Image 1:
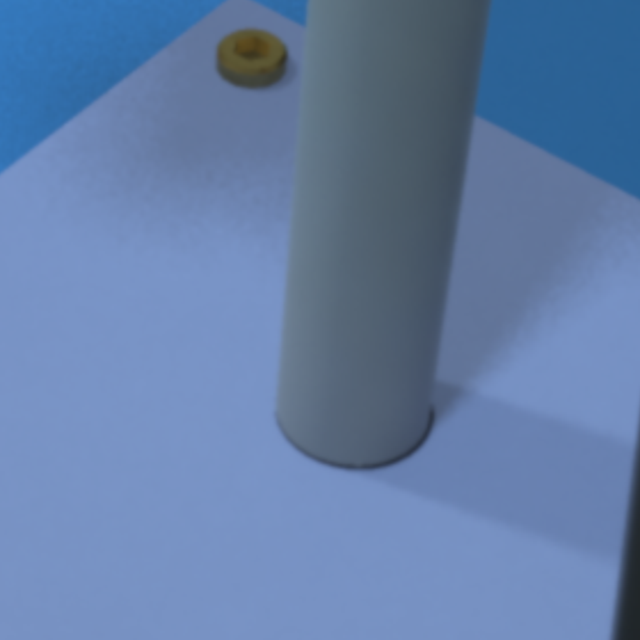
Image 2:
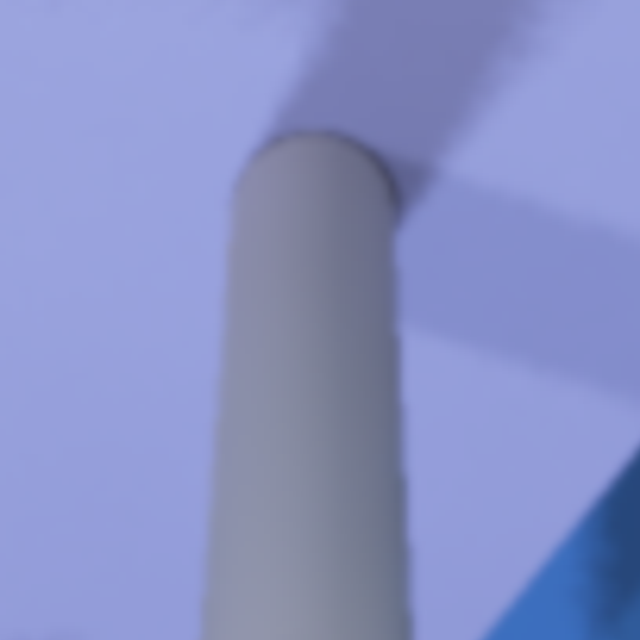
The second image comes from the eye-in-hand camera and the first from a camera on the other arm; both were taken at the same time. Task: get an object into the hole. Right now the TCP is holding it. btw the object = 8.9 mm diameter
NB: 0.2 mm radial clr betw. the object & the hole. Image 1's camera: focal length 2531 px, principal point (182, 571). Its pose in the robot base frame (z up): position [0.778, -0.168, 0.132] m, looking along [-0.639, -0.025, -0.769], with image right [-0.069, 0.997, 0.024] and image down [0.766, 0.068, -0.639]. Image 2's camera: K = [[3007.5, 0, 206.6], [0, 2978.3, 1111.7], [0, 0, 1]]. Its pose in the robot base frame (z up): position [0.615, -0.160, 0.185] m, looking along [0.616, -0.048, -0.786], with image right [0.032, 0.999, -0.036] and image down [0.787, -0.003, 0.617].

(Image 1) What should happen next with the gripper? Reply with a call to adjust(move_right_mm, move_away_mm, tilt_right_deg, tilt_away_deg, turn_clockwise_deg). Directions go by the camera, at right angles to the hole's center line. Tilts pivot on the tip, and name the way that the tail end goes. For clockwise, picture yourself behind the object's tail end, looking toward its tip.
adjust(0.1, 0.0, 0, 0, 0)
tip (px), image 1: (352, 408)
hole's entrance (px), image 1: (354, 410)
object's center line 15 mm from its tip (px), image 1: (374, 214)
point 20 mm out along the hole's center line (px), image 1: (383, 146)
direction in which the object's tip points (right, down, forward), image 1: [-0.03, 0.64, 0.77]
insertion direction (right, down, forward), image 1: [-0.02, 0.64, 0.77]
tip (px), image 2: (311, 214)
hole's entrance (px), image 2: (314, 212)
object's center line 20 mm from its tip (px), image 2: (310, 365)
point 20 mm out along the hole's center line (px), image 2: (311, 366)
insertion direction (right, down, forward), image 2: [0.04, -0.62, 0.79]
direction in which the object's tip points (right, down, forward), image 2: [0.03, -0.61, 0.79]
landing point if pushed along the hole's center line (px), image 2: (312, 213)
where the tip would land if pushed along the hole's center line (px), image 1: (352, 411)
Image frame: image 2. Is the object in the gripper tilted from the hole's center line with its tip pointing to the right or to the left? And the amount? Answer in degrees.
0 degrees
